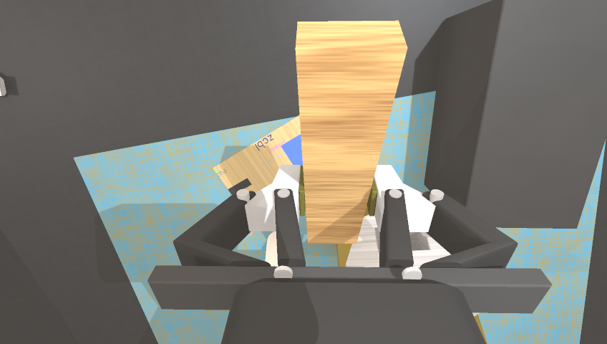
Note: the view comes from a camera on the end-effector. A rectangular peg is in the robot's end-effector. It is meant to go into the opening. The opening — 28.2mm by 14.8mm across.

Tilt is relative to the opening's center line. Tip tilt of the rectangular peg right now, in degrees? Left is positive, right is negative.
+3.2°
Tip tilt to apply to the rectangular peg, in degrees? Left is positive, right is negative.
-3.2°
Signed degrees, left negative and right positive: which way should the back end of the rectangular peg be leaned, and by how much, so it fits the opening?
-3.2°
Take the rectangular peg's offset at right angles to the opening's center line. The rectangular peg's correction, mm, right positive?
38.2 mm
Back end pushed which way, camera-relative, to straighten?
Toward the camera.
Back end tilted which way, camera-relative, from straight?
Away from the camera.
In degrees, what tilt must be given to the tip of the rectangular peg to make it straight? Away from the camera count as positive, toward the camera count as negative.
+2.1°
